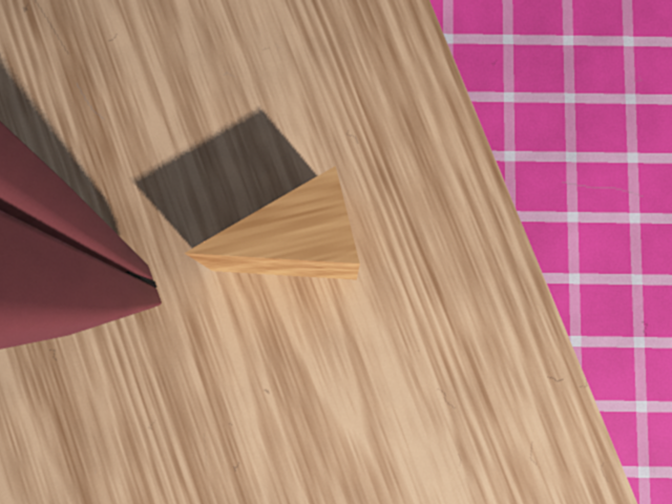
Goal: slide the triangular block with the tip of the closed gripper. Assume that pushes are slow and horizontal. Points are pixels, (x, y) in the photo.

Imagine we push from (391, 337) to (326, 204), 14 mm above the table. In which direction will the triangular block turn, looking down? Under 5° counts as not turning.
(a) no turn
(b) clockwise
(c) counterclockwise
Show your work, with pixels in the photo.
In the photo, it goes mostly up.
The center of mass is at (298, 239).
The push's line passes right of the center of mass.
Pushing up, right of the center of mass, turns it counterclockwise.
Answer: c
